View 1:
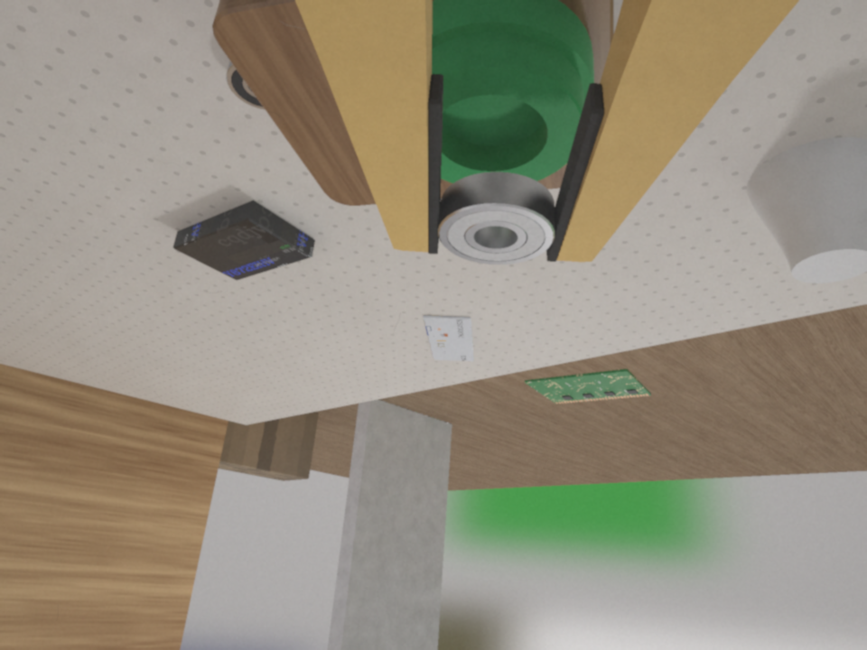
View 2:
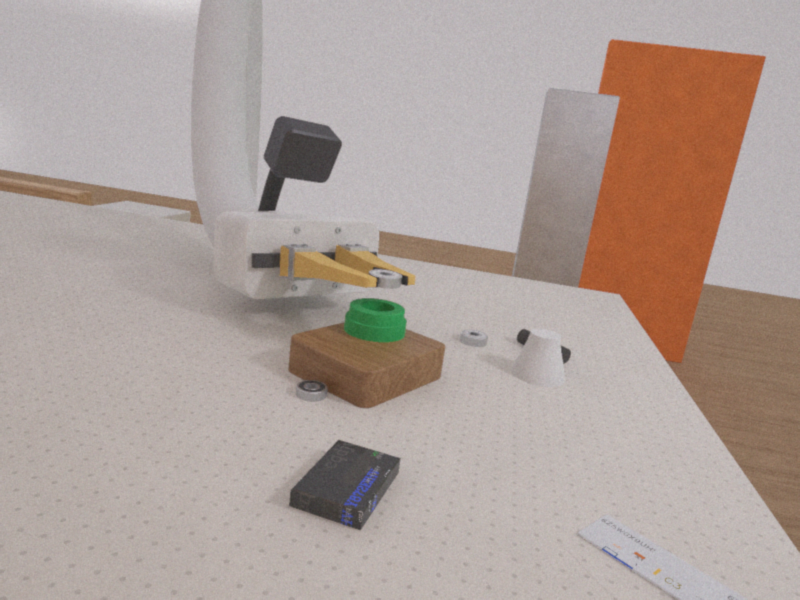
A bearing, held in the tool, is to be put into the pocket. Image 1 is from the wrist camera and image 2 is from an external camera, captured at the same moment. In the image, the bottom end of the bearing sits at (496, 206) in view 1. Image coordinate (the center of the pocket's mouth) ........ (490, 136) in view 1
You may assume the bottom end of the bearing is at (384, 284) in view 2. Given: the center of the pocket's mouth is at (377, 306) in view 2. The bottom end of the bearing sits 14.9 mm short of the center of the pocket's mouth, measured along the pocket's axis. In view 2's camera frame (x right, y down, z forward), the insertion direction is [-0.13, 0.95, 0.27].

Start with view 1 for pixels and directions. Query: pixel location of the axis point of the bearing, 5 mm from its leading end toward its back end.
(496, 230)
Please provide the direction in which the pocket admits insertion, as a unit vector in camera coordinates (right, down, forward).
[0.07, -0.92, 0.39]
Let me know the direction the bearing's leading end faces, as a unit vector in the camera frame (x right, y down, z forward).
[0.07, -0.92, 0.39]
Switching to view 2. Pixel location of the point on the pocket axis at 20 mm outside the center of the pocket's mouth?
(381, 275)
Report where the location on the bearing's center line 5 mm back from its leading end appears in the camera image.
(385, 276)
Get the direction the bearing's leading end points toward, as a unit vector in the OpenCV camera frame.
[-0.13, 0.95, 0.27]
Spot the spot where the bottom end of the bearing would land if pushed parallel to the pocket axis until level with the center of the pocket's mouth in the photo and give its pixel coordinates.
(381, 306)
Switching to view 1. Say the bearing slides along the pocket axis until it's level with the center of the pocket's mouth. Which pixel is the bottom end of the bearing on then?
(499, 142)
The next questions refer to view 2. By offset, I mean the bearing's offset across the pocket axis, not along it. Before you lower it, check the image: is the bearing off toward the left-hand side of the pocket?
No
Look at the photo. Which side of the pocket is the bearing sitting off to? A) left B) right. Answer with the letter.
B
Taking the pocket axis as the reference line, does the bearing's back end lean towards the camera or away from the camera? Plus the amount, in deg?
0 deg
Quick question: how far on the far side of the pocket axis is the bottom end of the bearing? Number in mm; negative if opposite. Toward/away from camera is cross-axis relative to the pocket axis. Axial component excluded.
0.0
